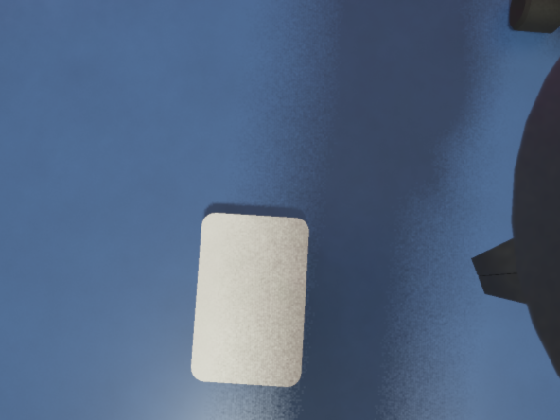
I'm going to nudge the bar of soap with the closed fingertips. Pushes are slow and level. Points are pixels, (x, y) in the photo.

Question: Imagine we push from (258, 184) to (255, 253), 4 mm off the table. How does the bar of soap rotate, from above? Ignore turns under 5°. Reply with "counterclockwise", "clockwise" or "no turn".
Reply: no turn
